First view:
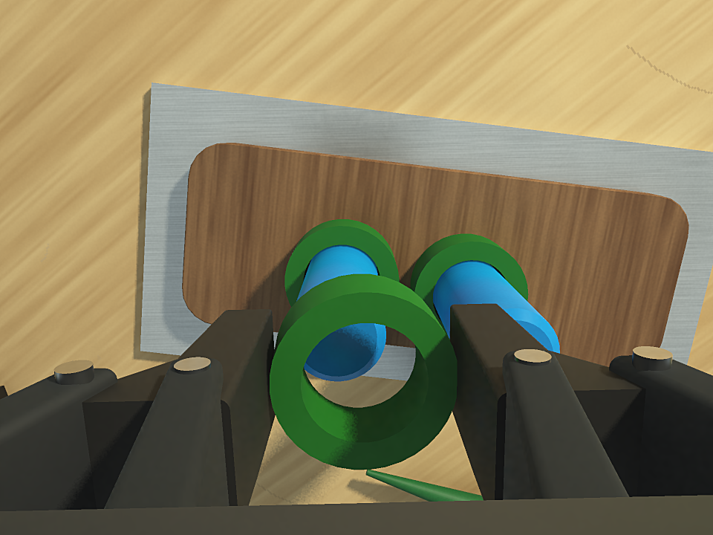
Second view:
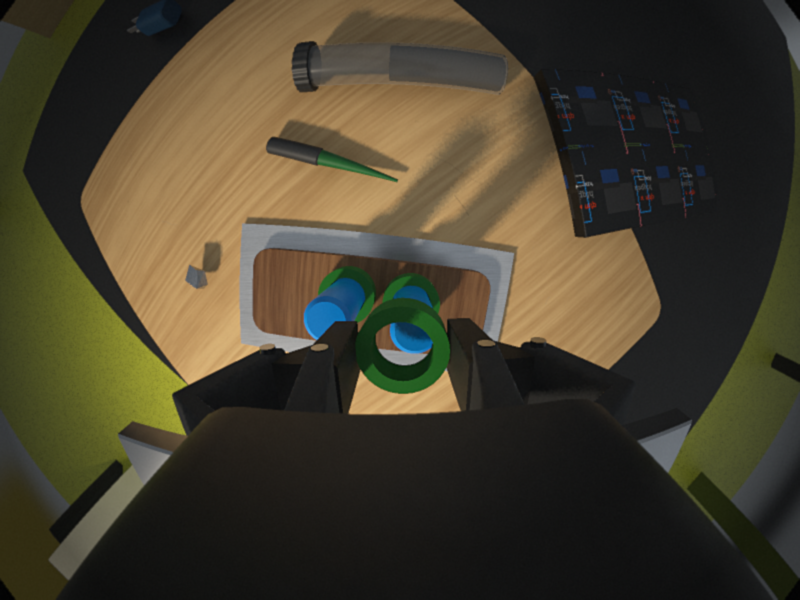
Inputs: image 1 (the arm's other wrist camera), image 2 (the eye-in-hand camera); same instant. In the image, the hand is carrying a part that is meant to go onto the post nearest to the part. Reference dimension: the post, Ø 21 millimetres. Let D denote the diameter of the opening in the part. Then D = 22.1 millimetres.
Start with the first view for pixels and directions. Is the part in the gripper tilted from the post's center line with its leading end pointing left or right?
left
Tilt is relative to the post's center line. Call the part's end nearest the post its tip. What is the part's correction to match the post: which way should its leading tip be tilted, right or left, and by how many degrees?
Right, 3.7 degrees
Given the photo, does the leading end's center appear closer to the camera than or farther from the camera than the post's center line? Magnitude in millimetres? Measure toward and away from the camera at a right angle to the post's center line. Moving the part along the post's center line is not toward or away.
farther, 0.1 mm
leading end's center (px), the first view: [359, 355]
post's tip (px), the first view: [336, 338]
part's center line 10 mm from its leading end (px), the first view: [363, 375]
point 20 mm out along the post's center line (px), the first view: [332, 376]
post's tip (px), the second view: [415, 332]
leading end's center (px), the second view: [404, 339]
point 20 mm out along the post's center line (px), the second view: [418, 350]
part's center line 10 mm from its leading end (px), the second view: [402, 348]
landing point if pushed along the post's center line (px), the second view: [403, 331]
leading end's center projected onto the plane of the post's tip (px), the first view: [359, 339]
